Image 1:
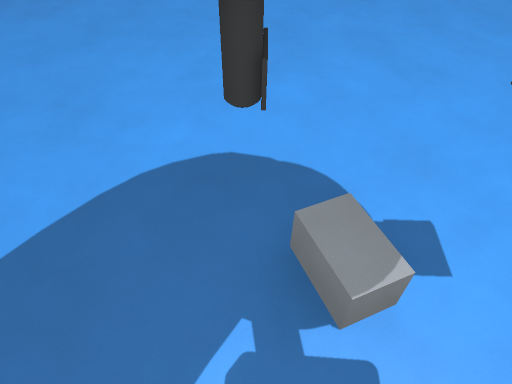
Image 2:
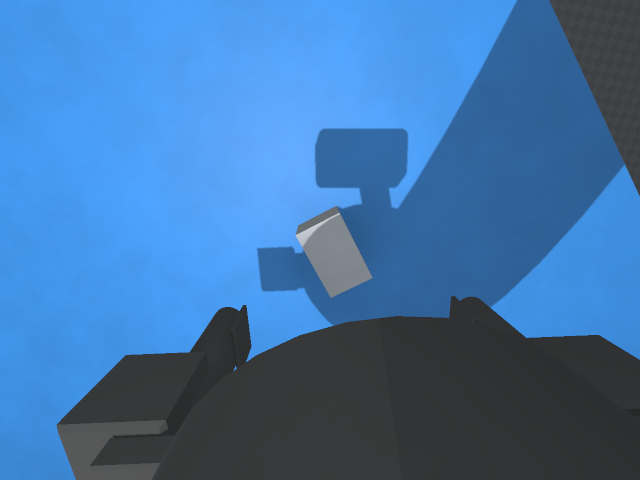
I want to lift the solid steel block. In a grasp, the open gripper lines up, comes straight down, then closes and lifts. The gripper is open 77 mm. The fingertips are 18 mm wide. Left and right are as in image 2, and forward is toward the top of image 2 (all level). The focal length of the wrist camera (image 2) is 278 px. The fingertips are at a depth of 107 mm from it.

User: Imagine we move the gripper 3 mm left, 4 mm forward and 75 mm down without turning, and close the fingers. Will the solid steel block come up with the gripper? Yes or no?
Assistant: Yes
